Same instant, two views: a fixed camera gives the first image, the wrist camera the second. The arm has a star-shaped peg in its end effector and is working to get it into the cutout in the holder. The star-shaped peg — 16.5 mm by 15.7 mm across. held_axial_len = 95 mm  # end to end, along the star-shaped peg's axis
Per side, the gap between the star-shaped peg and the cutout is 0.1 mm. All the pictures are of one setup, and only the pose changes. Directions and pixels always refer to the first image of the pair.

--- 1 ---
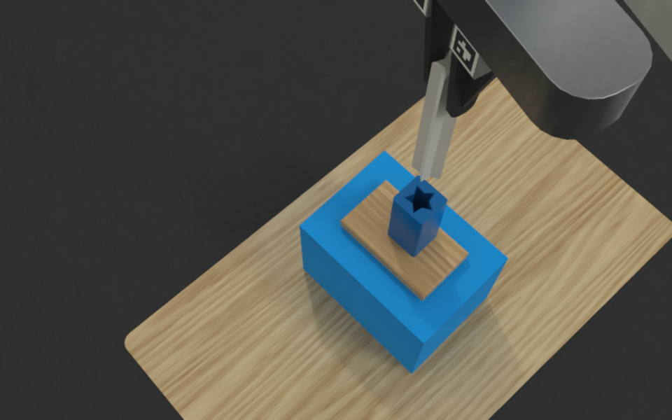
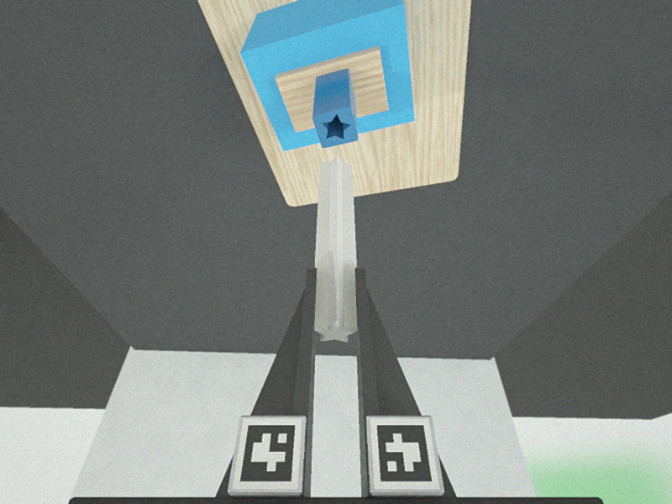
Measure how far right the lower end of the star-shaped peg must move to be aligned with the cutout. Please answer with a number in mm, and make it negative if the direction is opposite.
0.0
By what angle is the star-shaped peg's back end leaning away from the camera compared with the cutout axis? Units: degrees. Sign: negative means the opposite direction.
0
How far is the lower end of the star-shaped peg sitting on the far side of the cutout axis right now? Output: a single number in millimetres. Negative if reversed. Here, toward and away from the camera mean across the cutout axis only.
0.0
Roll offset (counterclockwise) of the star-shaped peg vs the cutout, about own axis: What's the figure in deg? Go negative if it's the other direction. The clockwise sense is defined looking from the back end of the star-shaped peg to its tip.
0
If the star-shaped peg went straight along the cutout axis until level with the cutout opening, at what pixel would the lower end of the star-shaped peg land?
(420, 199)
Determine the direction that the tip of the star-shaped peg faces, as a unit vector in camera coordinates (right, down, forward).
[-0.01, 0.42, 0.91]

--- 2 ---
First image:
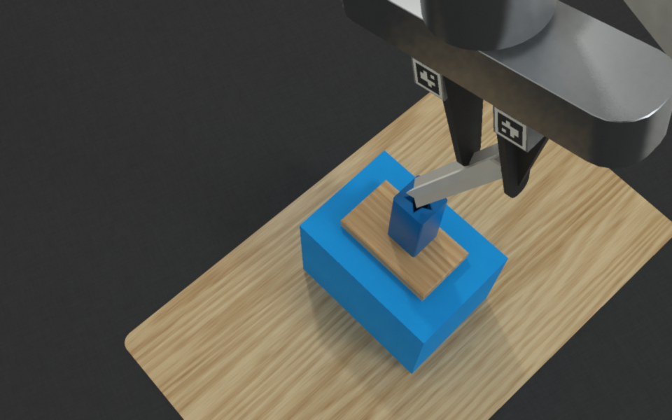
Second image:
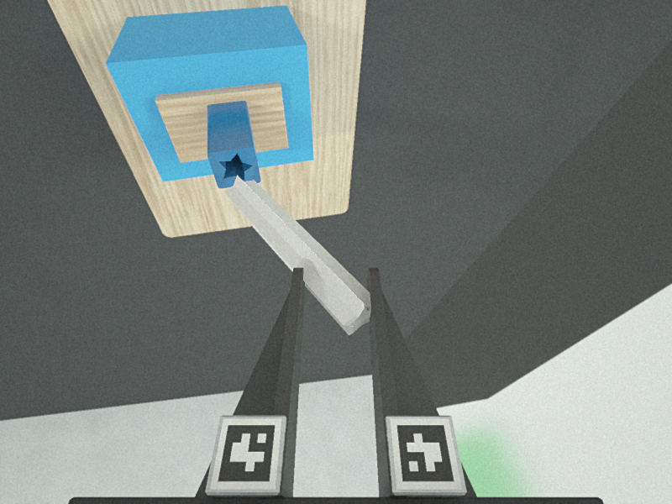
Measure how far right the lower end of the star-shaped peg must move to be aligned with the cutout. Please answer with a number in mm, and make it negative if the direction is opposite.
1.2
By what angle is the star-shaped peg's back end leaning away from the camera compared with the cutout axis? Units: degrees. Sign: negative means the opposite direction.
-11
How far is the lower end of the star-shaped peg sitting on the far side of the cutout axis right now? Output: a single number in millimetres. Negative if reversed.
-2.9
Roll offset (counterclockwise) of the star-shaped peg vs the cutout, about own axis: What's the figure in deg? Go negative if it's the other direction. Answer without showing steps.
14
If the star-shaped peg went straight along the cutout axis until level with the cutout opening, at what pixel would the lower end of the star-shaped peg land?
(417, 203)
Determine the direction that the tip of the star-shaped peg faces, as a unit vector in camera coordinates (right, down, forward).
[-0.31, 0.14, 0.94]

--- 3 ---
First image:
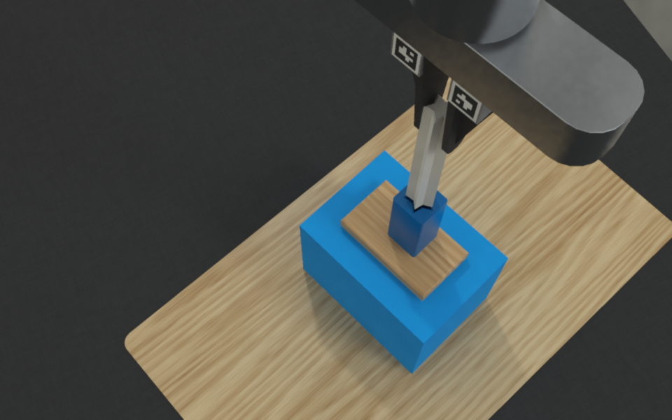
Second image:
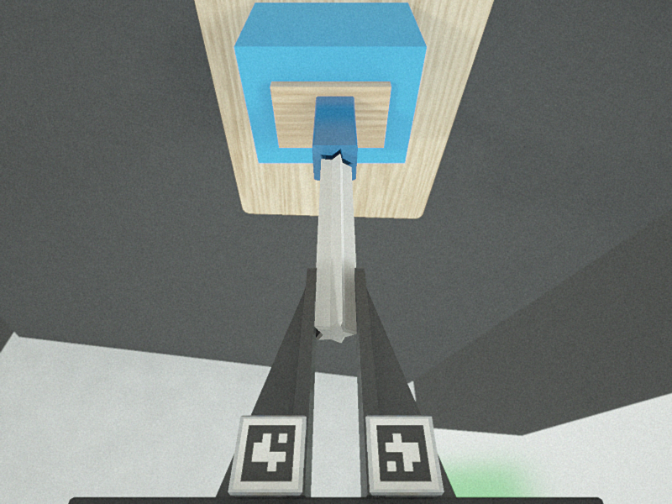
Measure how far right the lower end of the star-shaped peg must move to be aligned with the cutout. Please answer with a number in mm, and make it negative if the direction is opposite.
0.0
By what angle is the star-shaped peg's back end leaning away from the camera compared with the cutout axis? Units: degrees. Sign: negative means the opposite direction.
0
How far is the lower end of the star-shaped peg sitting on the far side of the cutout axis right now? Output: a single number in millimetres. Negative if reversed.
0.0
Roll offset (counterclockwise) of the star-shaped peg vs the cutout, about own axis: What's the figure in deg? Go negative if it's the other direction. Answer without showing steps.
0
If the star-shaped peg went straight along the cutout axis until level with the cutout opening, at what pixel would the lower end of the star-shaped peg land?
(420, 199)
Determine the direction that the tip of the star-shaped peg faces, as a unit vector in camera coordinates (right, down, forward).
[-0.01, 0.42, 0.91]

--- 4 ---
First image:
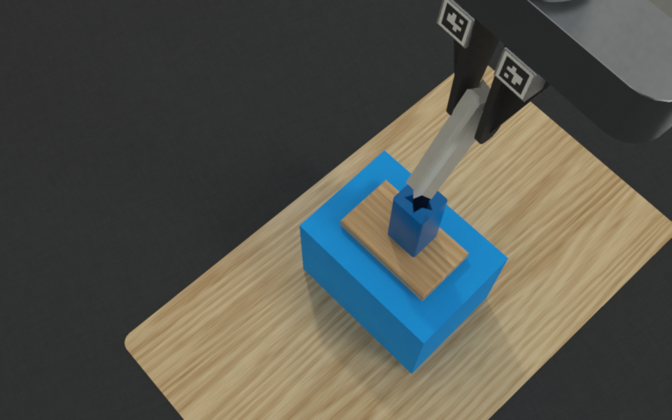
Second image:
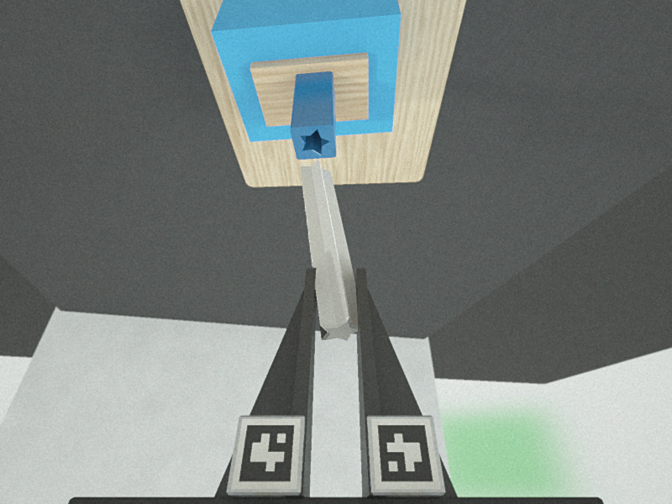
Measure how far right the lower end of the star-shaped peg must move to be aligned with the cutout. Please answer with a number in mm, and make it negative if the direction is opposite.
1.4
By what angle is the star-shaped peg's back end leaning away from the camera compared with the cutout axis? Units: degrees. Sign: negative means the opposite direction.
3
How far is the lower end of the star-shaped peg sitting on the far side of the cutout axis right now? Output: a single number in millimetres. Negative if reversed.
-2.7
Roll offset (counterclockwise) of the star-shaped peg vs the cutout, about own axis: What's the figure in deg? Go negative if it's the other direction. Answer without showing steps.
-5
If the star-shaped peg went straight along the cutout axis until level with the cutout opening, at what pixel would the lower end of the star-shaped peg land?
(416, 203)
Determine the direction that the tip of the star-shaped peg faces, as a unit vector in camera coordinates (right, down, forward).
[-0.21, 0.41, 0.89]

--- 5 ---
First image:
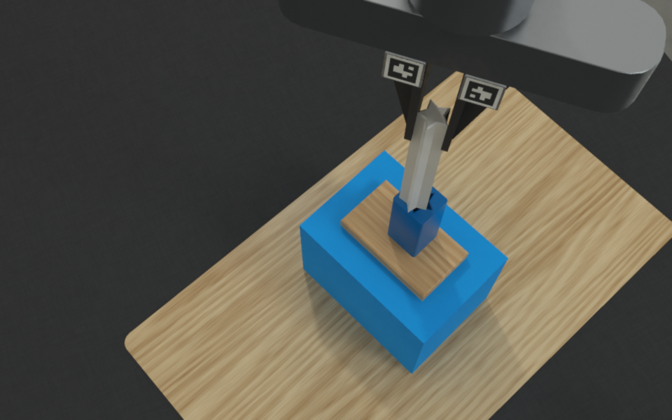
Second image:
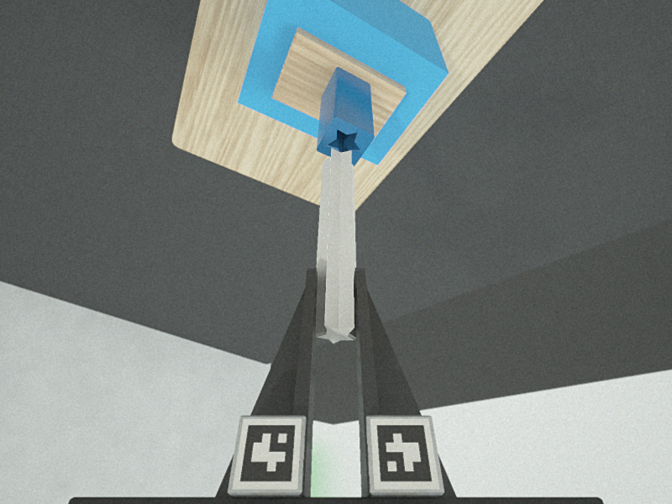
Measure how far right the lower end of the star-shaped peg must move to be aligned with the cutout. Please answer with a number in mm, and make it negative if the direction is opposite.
3.2
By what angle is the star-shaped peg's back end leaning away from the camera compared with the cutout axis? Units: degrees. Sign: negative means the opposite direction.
-1
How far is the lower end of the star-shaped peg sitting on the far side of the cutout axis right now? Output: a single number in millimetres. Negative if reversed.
-4.5
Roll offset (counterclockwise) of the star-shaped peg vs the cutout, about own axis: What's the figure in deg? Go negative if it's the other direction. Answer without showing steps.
0
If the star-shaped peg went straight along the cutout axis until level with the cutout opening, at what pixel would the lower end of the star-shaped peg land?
(413, 205)
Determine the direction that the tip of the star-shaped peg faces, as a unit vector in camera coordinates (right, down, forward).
[-0.01, 0.40, 0.92]
